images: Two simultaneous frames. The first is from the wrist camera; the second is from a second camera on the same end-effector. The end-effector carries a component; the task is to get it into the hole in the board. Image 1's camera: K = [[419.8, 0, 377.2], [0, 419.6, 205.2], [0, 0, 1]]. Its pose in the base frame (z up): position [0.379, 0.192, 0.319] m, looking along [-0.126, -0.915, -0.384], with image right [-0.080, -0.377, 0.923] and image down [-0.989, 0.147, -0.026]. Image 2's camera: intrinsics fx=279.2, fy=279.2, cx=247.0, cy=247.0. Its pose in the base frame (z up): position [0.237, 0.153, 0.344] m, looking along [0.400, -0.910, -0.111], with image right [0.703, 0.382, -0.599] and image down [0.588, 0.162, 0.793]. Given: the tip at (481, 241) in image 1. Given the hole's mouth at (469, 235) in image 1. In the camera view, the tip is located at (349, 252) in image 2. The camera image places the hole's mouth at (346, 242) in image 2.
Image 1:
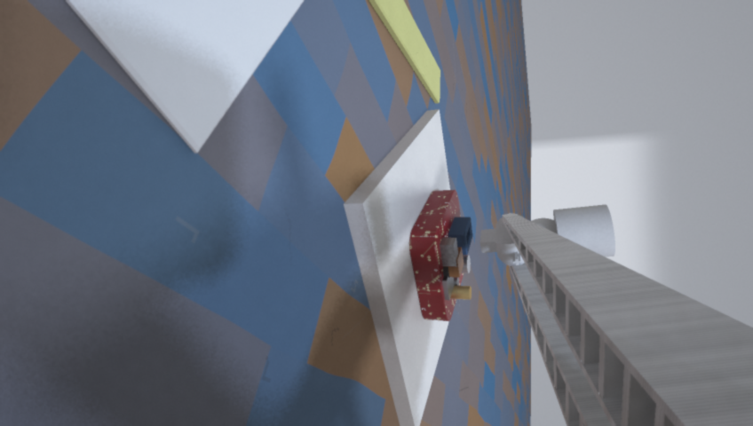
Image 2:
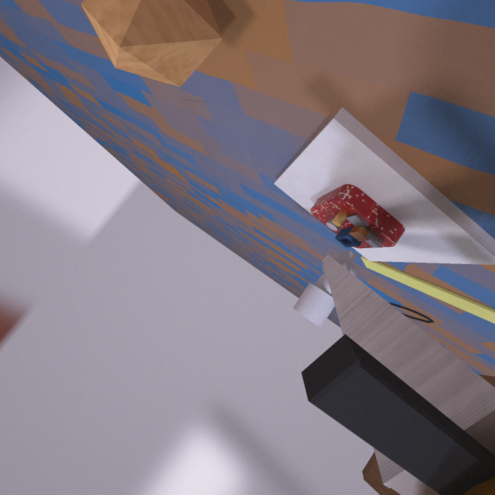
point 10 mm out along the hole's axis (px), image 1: (494, 235)
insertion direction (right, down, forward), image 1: [-0.92, 0.03, 0.38]
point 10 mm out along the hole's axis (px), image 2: (336, 255)
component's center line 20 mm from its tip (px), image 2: (330, 281)
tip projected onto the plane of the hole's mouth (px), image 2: (355, 243)
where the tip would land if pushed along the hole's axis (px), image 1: (465, 241)

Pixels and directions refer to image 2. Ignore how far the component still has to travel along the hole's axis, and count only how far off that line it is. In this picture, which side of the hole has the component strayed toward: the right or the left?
It has strayed toward the right.

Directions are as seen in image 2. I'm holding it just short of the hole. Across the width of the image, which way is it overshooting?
To the right.

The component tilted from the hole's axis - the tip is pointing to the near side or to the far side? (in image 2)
near side

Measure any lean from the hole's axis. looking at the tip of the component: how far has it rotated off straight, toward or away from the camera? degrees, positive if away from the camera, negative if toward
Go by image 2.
-6°

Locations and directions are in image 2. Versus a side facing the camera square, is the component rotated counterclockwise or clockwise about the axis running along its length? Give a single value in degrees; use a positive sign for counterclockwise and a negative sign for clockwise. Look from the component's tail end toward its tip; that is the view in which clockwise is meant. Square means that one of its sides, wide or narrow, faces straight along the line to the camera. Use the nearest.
-24

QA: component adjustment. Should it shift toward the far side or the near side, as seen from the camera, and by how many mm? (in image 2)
Far side, 7 mm

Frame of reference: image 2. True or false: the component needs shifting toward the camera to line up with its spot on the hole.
False

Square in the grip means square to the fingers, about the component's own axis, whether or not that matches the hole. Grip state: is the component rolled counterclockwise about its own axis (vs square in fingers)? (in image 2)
yes

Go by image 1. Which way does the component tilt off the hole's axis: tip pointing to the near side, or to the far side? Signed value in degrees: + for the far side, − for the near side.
-2

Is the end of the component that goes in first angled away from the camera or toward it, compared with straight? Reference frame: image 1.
toward

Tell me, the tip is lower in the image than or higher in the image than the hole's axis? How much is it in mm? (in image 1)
2 mm lower

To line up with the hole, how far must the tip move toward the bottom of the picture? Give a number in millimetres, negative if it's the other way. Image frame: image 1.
-2
